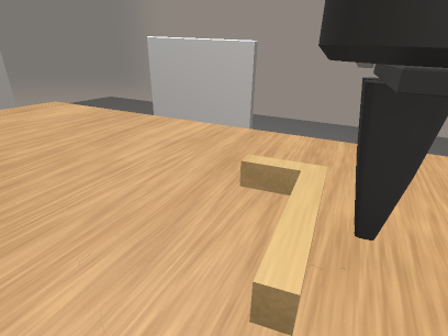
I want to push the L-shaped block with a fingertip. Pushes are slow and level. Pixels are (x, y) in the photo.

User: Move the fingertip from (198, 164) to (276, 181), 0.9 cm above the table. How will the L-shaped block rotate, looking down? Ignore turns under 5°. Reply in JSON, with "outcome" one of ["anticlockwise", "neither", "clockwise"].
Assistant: {"outcome": "clockwise"}
